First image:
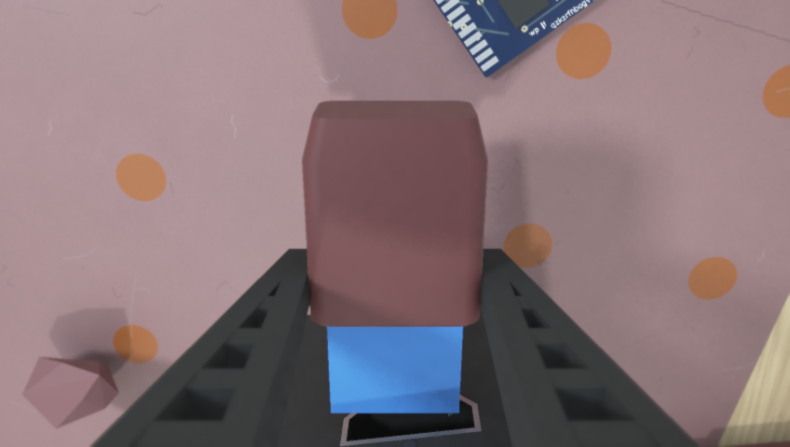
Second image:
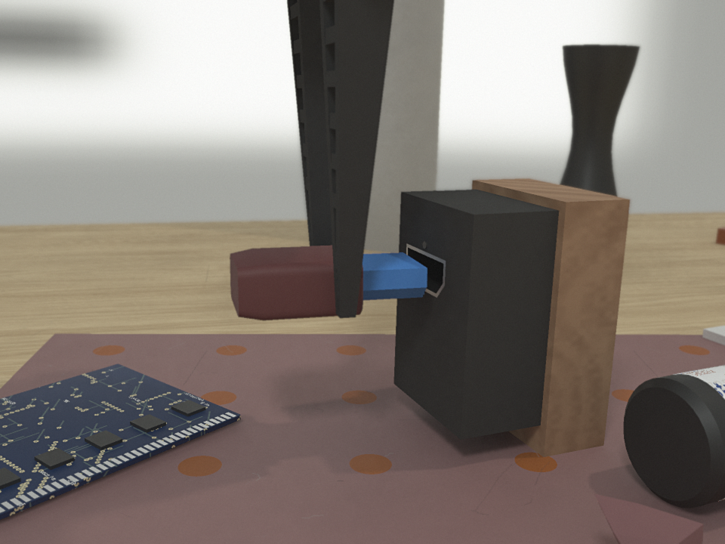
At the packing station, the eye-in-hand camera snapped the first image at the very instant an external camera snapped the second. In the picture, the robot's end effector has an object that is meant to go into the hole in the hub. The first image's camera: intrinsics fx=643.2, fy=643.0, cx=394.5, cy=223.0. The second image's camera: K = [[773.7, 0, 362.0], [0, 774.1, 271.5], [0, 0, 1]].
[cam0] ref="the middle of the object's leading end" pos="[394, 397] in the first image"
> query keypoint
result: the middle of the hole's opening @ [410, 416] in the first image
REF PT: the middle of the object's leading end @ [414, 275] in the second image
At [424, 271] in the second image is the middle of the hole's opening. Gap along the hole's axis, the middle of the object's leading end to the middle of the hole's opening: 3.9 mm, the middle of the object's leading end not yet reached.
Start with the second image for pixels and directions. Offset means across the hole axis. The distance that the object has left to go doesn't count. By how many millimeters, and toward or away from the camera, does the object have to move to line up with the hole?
1.8 mm away from the camera.

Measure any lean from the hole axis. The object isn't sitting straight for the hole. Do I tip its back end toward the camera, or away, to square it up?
Toward

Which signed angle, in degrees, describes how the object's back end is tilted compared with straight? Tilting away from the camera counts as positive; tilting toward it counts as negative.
+8.4°

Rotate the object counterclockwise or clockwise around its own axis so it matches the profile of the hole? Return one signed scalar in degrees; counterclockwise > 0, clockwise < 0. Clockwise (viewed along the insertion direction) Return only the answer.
-1.2
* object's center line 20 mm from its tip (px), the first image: [394, 290]
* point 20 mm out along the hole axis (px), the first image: [392, 313]
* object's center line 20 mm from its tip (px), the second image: [342, 278]
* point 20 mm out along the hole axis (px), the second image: [356, 276]
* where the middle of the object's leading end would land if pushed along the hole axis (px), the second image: [427, 274]
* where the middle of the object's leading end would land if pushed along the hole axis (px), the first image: [398, 416]

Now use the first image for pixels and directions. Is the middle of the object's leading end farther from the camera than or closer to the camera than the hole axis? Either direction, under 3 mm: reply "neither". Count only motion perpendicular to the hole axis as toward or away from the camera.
neither
